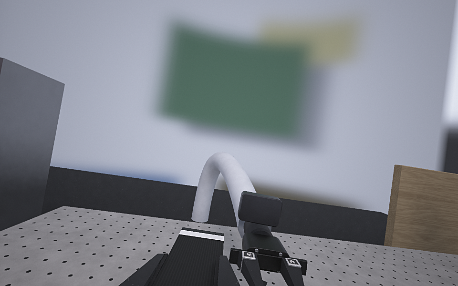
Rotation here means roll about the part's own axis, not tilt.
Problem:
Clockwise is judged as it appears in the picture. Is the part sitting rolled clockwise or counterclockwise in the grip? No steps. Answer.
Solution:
Clockwise
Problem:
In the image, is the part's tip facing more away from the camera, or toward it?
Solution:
Away
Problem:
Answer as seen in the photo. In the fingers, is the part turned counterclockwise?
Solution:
No
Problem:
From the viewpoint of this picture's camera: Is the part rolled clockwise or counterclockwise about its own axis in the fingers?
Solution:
Clockwise
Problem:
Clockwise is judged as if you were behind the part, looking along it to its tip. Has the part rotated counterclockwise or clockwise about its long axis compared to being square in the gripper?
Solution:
Clockwise
